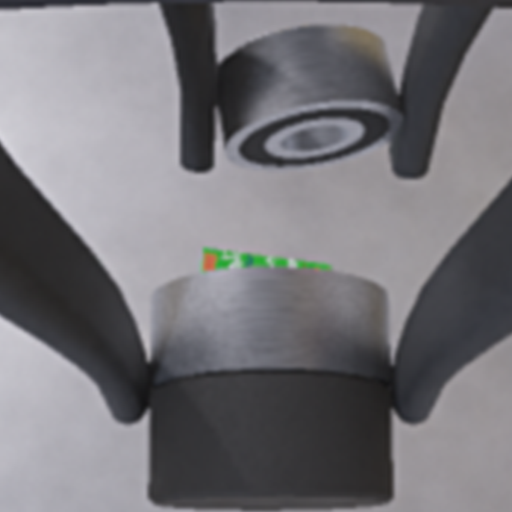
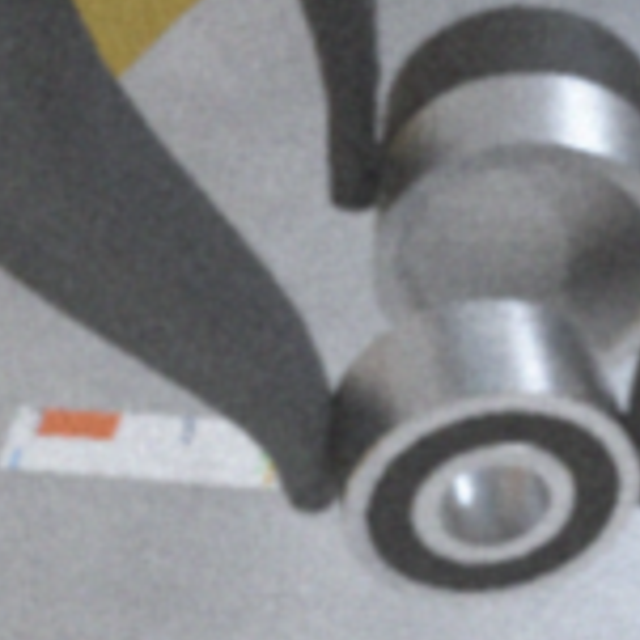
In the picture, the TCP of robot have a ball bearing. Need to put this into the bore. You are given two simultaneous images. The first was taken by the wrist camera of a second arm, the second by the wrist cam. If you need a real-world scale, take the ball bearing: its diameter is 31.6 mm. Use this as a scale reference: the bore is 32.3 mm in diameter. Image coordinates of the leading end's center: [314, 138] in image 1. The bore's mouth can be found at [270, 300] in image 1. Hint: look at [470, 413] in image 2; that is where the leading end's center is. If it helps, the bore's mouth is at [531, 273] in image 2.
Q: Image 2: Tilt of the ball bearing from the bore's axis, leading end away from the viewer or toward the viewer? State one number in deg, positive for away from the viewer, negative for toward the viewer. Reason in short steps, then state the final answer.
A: Leading end at [470, 413]
10 mm back along its center line: [486, 476]
If it were straight, that would be at [470, 480]
The difference has a component of 2.1 px toward the viewer
At about 6.47 px/mm, that's 2.1 / 6.47 = 0.3 mm
Its rear end leans asin(0.3 / 10) = 2° that way, so its leading end points away from the viewer
Answer: 2

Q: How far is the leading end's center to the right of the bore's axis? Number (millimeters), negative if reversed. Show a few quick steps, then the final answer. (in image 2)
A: Leading end at [470, 413], bore at [531, 273]
Gap along the axis ≈ 28.5 mm
Pushed straight in, it lands at [469, 253]
Its miss has a component of 61.0 px to the left
Scale that way ≈ 8.02 px/mm
Offset = 61.0 / 8.02 = 7.6 mm
Answer: -7.6

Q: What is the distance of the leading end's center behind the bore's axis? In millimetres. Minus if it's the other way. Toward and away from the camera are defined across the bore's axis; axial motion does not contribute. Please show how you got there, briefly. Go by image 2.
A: Image 2: leading end at [470, 413], bore at [531, 273]
Image 1: leading end at [314, 138], bore at [270, 300]
Let g be the gap along the axis, d the offset away from image 2's camera, and s the offset to the right in image 2
s ≈ -7.6 mm
In image 2 it looks 15.1 mm out along the axis: 0.63 g + 0.77 d + 0.02 s = 15.1
In image 1 it looks 28.2 mm out along the axis: 0.97 g - 0.26 d + 0.03 s = 28.2
Solving: g = 28.4 mm, d = -3.4 mm
Answer: -3.4

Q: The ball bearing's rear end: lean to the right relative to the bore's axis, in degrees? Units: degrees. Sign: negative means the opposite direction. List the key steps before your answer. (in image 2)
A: Leading end at [470, 413]
10 mm back along its center line: [486, 476]
If it were straight, that would be at [470, 480]
The difference has a component of 15.7 px to the right
At about 9.49 px/mm, that's 15.7 / 9.49 = 1.7 mm
Its rear end leans asin(1.7 / 10) = 10° that way, so its leading end points to the left
Answer: 10
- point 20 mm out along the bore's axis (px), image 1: [269, 189]
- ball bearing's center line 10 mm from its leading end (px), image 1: [304, 87]
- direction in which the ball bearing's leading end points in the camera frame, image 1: [0.17, 0.98, -0.12]
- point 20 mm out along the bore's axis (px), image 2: [537, 382]
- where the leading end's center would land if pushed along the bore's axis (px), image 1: [317, 296]
